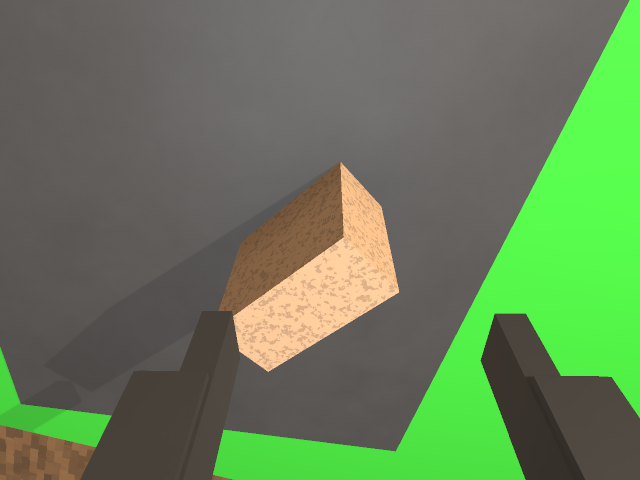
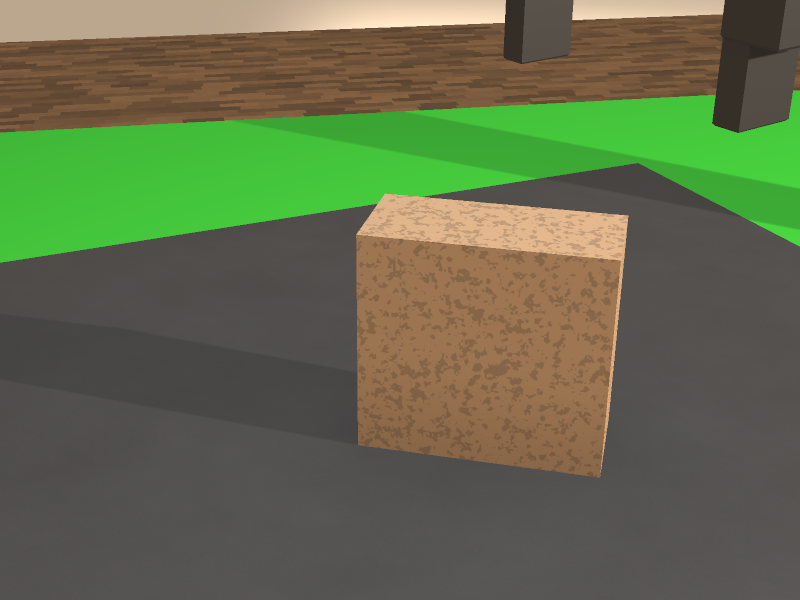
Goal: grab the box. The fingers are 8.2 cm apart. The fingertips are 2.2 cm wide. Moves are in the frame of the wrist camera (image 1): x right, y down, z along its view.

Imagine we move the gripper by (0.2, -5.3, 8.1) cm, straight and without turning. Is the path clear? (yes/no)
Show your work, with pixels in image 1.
Path of the gripper's tip: (360, 335) to (349, 198)
Height above the table: 12.6 cm to 3.0 cm
Nothing is in the way.
Answer: yes
